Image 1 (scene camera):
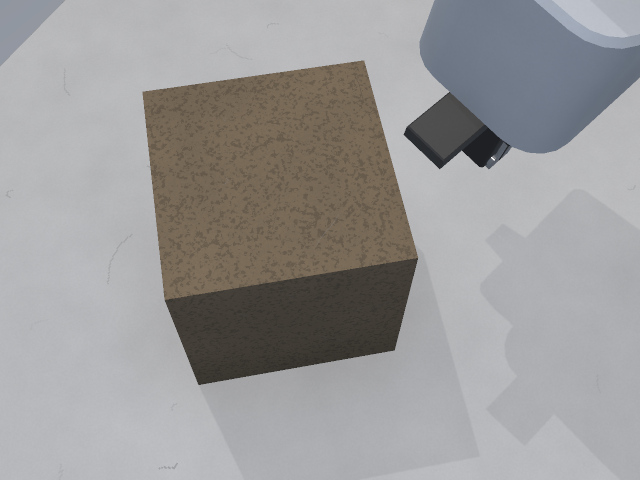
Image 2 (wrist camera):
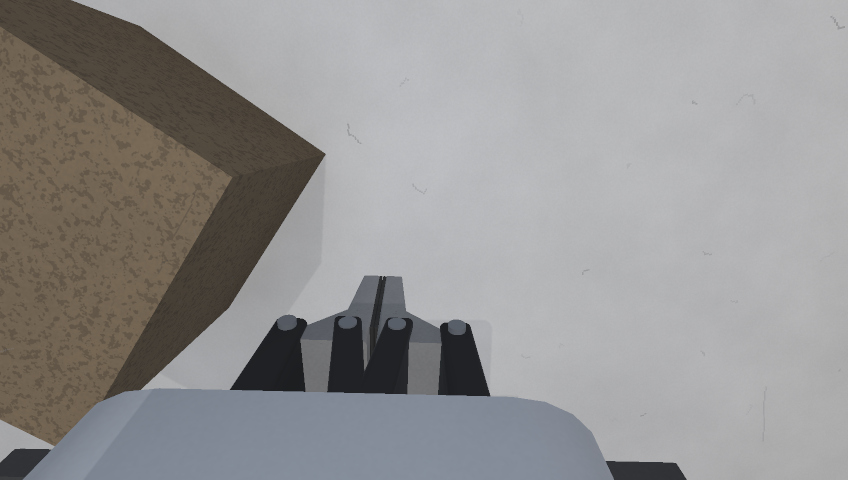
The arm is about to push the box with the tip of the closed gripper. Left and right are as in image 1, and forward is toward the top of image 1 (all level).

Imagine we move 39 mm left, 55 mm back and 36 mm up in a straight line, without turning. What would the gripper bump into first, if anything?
The box
